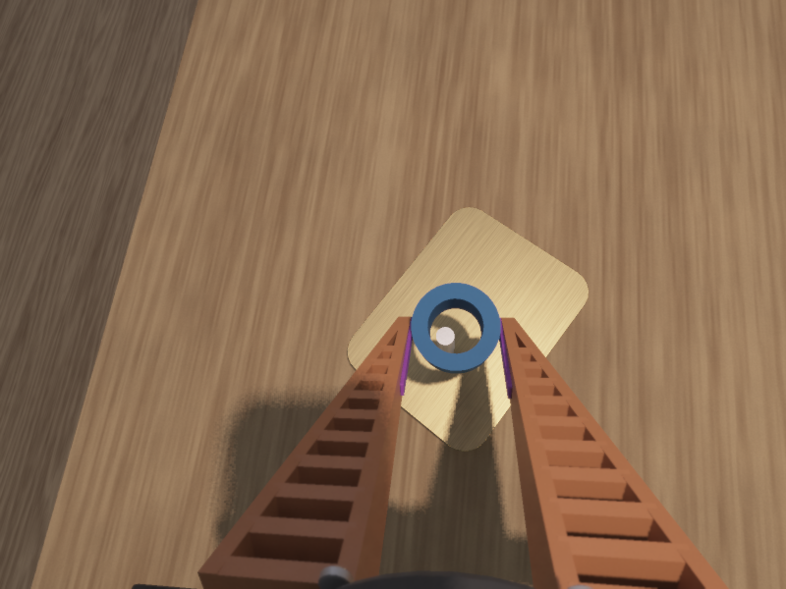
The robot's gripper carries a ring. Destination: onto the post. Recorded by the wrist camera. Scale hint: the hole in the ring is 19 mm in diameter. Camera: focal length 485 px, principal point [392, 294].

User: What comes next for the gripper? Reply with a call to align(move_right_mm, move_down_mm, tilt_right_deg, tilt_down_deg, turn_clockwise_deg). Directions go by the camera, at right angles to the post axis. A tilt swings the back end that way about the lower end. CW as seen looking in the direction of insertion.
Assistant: align(-3.9, -0.3, 1, -4, 0)
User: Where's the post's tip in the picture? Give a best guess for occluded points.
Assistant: [445, 336]
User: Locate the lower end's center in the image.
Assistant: [455, 333]
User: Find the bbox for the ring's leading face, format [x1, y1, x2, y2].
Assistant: [415, 294, 496, 373]
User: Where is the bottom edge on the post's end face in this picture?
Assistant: [445, 345]
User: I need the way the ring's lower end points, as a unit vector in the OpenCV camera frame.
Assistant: [0.12, 0.21, 0.97]
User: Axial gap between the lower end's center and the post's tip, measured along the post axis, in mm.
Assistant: Unclear from nearly end-on: probably 0 to 14 mm. A side view would help.
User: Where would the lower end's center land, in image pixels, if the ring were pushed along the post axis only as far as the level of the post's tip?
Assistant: [455, 336]
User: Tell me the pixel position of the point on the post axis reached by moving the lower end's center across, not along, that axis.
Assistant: [445, 332]
